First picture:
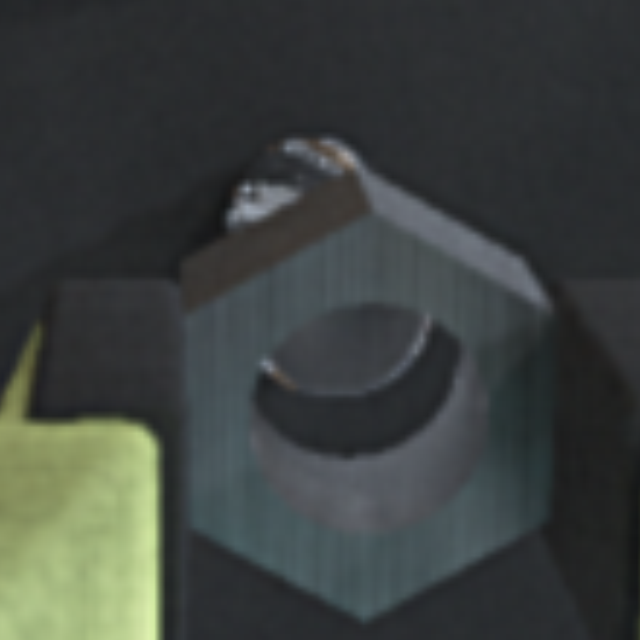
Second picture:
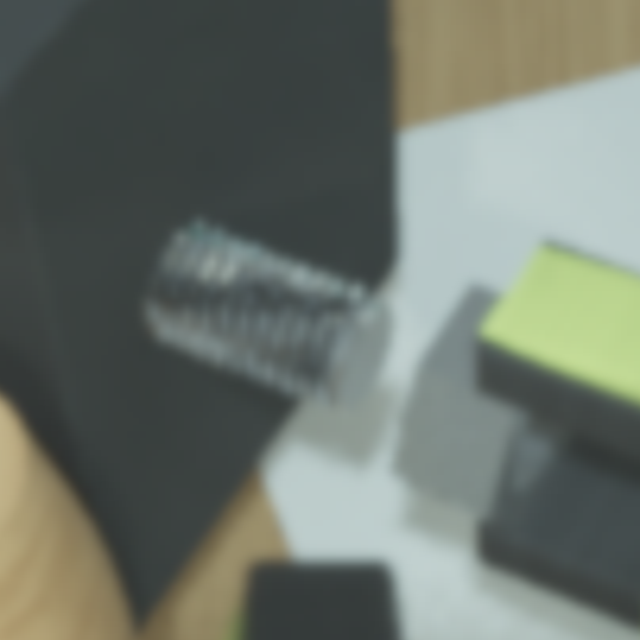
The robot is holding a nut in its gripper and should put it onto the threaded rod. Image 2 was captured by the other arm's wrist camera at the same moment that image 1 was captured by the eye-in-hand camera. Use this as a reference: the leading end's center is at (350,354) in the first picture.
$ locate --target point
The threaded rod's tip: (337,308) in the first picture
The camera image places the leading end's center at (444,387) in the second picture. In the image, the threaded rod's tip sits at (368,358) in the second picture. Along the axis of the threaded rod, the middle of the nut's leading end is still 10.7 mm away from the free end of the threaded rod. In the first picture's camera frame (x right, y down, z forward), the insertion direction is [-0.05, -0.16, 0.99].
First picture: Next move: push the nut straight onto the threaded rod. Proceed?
Yes. It's lined up and straight, so push it straight on.
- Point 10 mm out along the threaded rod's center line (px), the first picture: (349,348)
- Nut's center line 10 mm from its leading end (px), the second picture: (516,417)
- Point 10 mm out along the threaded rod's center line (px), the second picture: (438,386)
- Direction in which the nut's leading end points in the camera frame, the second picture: [-0.88, -0.34, 0.33]
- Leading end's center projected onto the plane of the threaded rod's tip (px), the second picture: (368,357)
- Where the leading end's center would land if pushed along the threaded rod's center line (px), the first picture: (337,310)
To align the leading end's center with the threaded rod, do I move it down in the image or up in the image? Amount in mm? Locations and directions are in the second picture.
Down, 0.1 mm
